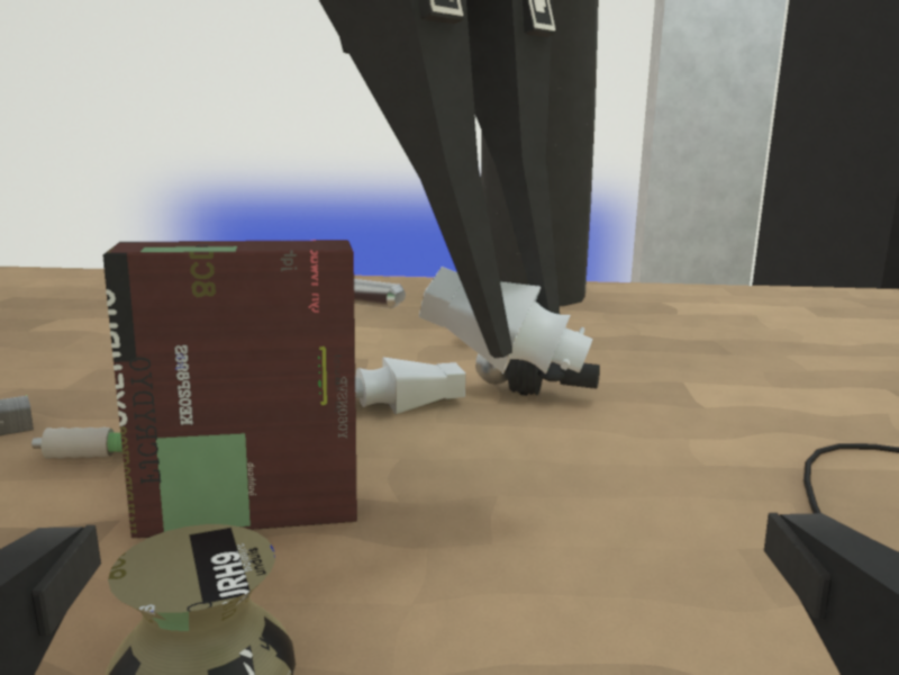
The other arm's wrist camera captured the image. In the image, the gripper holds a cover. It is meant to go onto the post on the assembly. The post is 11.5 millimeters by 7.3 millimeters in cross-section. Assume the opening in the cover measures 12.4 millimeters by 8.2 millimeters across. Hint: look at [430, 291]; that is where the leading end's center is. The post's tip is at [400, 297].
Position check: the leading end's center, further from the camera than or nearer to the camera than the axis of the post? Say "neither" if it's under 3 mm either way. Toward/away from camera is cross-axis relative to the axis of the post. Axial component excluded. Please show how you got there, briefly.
Leading end at [430, 291], post at [400, 297]
Gap along the axis ≈ 7.1 mm
Pushed straight on, it lands at [411, 289]
Its miss has a component of 10.2 px further from the camera
Scale that way ≈ 1.33 px/mm
Offset = 10.2 / 1.33 = 7.7 mm
=> further

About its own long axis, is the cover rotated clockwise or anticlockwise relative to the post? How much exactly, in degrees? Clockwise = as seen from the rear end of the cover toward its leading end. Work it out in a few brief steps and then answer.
Across its leading end, its midline runs from [427, 304] to [433, 278]
Matched to the post, that would run from [424, 307] to [435, 275]
So it's rolled about 22° anticlockwise
=> anticlockwise, 22°

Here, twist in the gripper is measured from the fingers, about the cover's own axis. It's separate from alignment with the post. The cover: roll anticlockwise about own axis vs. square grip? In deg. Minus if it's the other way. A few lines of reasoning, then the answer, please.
Across its leading end, its midline runs from [427, 304] to [433, 278]
Square in the fingers, that would run from [425, 306] to [435, 275]
So it's rolled about 16° anticlockwise
=> 16

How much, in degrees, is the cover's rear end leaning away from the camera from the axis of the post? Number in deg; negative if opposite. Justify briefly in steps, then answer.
If it were straight, the cover would be seen about 65° from end-on
It's seen about 80° from end-on
Its rear end leans 80 - 65 = 15° further from the camera, so its leading end points nearer to the camera
=> 15

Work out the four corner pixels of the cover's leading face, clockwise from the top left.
[442, 265], [435, 291], [418, 318], [424, 291]

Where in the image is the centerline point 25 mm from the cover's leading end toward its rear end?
[498, 319]

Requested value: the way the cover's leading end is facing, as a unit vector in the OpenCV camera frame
[-0.91, -0.38, 0.14]

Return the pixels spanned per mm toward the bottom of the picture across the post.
3.0

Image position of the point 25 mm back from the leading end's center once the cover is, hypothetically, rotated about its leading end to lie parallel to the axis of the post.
[499, 299]

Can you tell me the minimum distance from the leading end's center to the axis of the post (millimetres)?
8.2 mm
